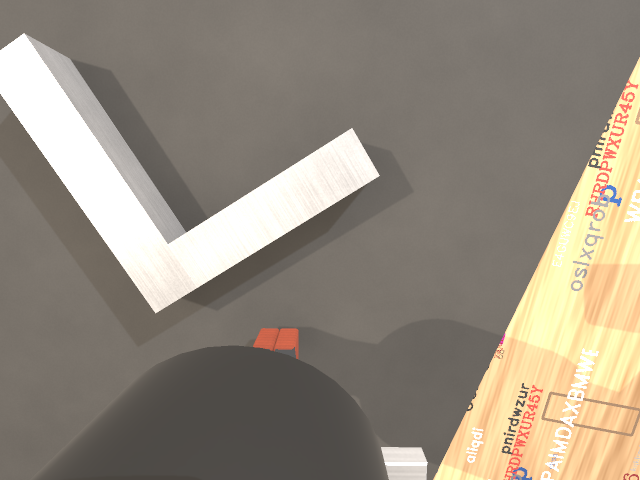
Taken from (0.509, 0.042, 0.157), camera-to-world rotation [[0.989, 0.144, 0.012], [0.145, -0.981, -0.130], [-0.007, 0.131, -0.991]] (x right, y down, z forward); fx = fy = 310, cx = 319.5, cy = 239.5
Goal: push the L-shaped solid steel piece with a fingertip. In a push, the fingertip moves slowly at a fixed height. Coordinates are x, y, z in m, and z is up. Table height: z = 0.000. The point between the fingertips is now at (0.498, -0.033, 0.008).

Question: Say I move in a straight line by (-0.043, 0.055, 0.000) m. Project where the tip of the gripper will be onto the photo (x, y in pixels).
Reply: (206, 224)

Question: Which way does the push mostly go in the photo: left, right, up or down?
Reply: up

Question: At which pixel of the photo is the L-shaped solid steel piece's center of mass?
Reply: (182, 194)

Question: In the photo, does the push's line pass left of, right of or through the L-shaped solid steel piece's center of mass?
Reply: Through it

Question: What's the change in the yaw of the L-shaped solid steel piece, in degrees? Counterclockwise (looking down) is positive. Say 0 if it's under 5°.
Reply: 0

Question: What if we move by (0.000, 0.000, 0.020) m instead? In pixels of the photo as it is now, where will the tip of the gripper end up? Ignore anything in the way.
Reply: (273, 364)

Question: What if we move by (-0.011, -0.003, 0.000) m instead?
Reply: (256, 346)

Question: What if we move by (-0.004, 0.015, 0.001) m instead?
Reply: (274, 315)

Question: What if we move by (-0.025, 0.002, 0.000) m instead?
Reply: (232, 334)
